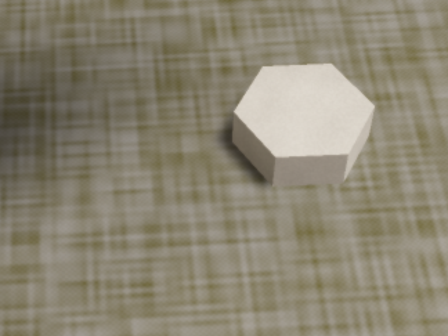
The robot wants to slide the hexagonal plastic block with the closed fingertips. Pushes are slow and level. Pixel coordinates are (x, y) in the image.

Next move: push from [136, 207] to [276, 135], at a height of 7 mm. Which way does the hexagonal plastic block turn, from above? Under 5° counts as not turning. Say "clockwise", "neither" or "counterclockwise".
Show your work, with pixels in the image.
In the image, it goes mostly right.
The center of mass is at [302, 123].
The push's line passes through the center of mass.
Pushing right, through the center of mass, slides it with almost no turn.
Answer: neither
